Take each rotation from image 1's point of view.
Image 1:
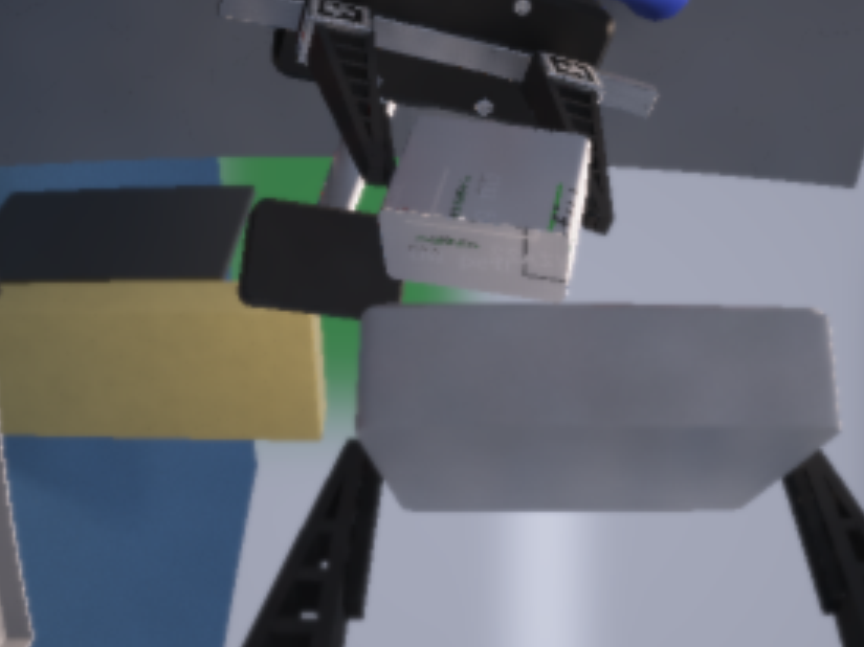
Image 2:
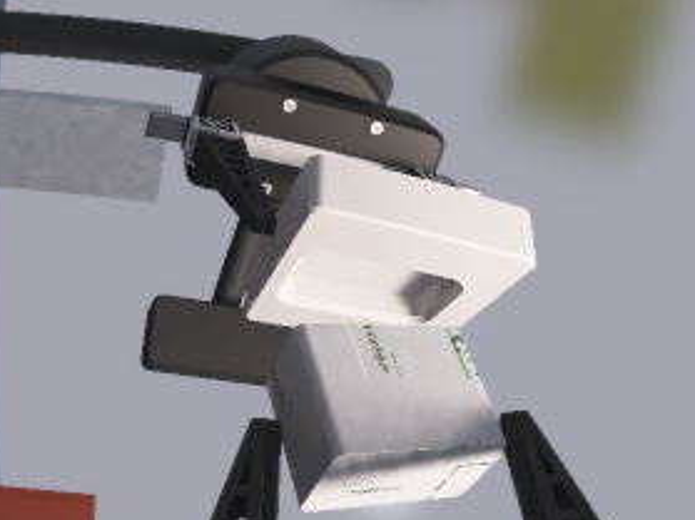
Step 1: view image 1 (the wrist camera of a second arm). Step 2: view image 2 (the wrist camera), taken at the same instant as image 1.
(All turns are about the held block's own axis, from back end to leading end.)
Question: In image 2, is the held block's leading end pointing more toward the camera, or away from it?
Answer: away
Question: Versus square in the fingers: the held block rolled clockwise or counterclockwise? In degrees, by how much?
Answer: counterclockwise, 22 degrees
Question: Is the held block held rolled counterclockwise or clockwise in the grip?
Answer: counterclockwise
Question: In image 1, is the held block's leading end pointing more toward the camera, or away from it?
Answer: toward
